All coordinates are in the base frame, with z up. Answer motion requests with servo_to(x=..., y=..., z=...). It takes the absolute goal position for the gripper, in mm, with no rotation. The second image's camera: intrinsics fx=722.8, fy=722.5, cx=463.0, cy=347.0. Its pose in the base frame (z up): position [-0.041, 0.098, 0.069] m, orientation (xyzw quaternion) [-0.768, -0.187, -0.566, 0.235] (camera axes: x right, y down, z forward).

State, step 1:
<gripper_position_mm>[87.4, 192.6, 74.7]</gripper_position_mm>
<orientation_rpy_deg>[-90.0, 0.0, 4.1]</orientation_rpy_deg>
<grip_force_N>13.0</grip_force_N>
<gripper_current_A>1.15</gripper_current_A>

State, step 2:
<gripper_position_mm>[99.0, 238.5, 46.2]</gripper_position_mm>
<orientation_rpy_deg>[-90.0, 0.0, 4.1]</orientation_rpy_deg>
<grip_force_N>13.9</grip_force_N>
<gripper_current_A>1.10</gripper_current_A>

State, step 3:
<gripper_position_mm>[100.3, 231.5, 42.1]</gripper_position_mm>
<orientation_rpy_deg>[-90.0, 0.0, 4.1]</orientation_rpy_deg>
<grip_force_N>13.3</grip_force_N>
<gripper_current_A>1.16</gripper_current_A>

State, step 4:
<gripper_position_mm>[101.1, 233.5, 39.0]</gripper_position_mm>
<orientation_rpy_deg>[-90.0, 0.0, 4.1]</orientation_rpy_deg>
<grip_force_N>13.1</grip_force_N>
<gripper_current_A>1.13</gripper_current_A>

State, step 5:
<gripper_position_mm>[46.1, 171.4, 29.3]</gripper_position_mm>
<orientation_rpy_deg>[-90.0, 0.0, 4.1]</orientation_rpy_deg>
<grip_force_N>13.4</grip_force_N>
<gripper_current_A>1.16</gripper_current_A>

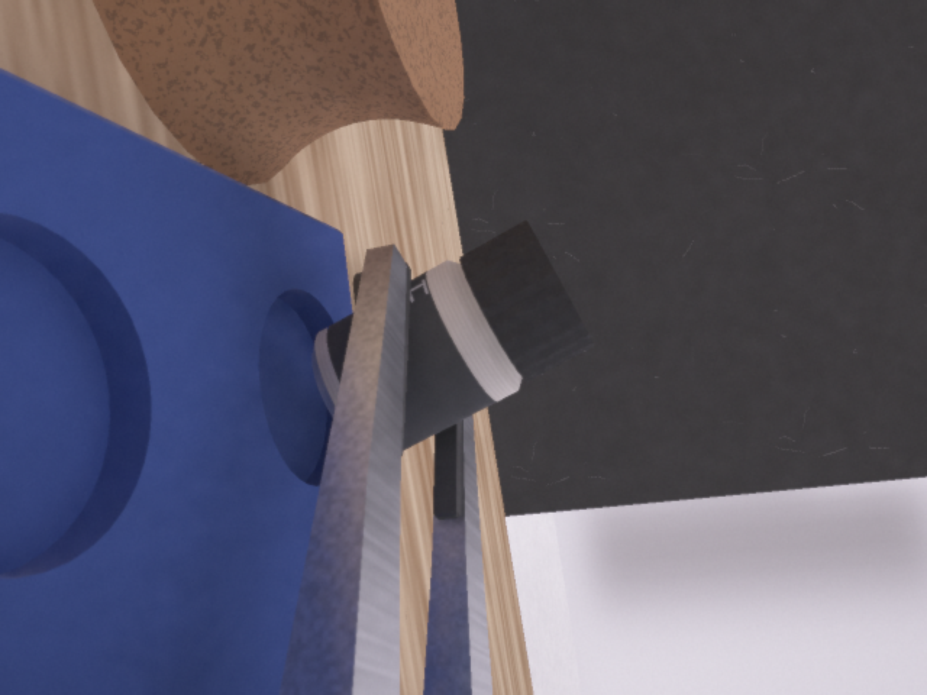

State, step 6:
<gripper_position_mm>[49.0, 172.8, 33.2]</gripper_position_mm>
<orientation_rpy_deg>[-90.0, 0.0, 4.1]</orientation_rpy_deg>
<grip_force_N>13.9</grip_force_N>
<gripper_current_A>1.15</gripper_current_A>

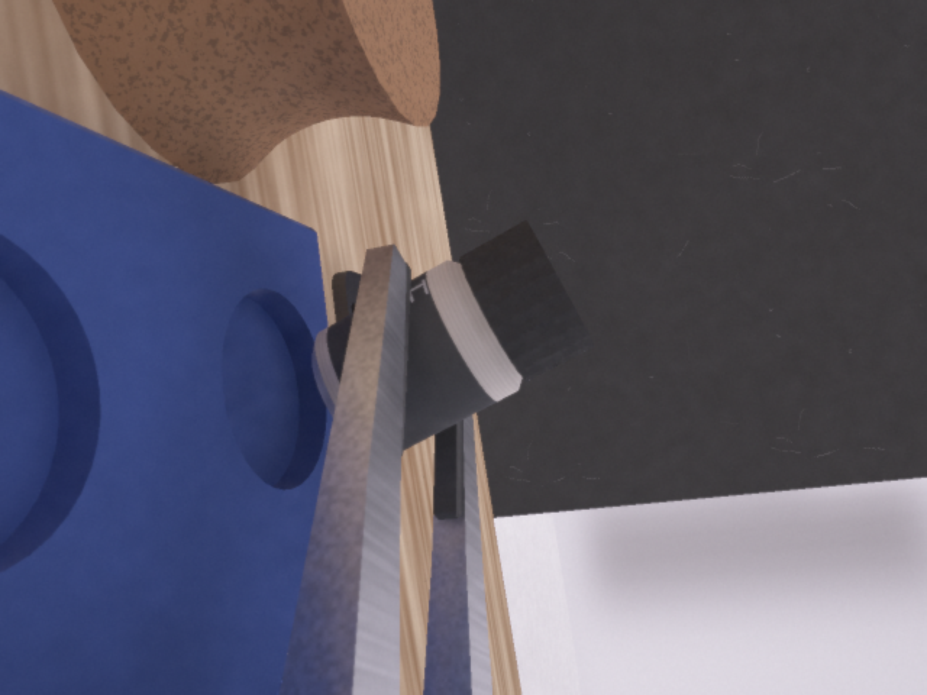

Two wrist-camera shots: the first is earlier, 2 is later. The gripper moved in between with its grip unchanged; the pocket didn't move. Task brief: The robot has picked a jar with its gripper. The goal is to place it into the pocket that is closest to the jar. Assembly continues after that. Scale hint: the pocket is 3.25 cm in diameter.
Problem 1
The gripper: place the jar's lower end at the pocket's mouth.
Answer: servo_to(x=42.4, y=172.5, z=24.7)
